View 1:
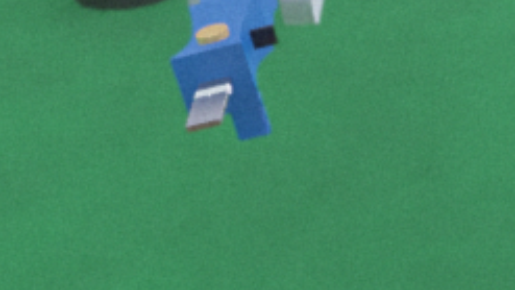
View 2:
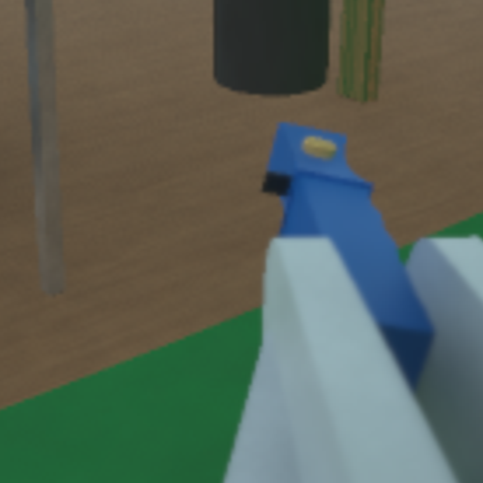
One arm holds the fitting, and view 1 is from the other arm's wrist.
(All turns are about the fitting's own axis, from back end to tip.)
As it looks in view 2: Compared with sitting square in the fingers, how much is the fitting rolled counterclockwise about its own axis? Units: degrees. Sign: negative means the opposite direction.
-12
